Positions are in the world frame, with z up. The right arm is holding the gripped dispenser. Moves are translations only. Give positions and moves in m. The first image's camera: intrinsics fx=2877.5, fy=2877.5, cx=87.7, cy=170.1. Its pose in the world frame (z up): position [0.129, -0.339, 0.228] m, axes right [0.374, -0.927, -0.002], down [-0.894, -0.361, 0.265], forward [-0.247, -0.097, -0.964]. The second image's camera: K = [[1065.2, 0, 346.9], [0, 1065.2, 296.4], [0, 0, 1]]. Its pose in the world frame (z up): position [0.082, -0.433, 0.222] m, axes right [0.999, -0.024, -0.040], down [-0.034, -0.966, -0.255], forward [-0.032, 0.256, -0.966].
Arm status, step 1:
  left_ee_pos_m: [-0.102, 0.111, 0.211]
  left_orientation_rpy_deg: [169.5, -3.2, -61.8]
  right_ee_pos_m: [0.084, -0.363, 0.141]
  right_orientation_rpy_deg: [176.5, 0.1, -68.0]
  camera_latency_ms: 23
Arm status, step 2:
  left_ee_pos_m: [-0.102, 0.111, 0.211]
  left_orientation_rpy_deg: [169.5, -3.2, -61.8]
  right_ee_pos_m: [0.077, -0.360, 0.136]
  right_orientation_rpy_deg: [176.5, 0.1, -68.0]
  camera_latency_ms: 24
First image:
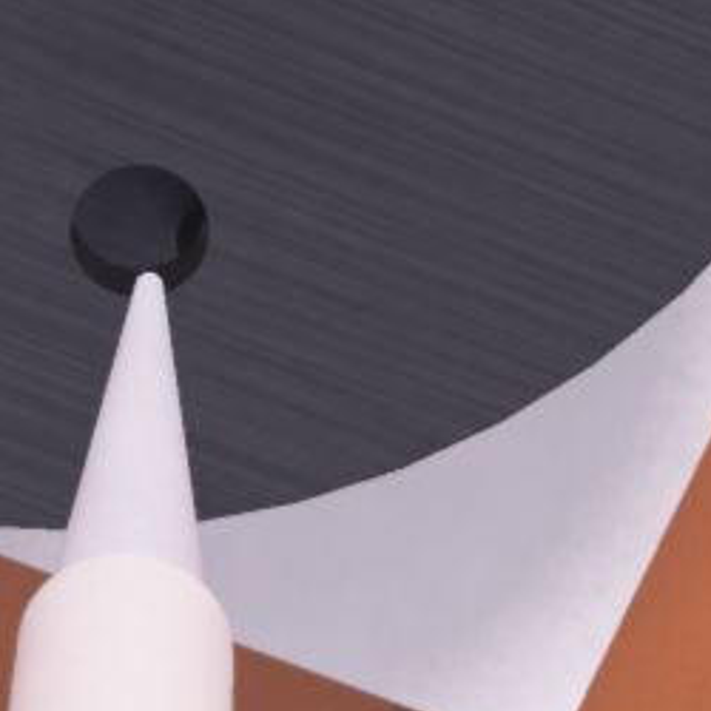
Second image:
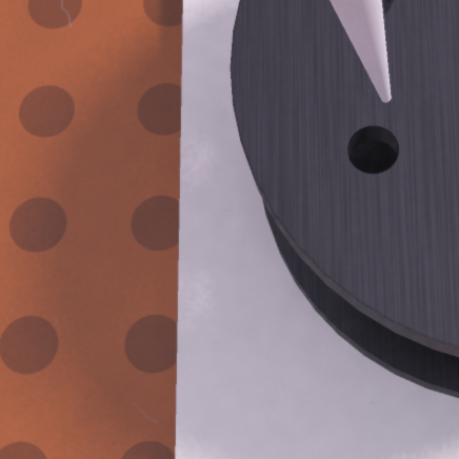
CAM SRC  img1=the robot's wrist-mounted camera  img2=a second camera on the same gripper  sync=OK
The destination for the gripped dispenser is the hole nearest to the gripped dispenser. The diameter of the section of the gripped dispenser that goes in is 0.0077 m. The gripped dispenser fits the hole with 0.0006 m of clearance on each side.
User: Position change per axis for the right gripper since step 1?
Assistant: [-0.007, 0.003, -0.005]

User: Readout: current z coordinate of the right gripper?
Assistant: 0.136 m

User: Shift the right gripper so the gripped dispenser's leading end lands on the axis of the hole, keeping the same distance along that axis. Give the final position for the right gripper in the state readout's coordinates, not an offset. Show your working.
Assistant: Now at [0.077, -0.360, 0.136]
Move by [-0.002, -0.001, 0.000]
x: 0.077 - 0.002 = 0.075
y: -0.360 - 0.001 = -0.361
z: 0.136 + 0.000 = 0.136
Answer: [0.075, -0.361, 0.136]
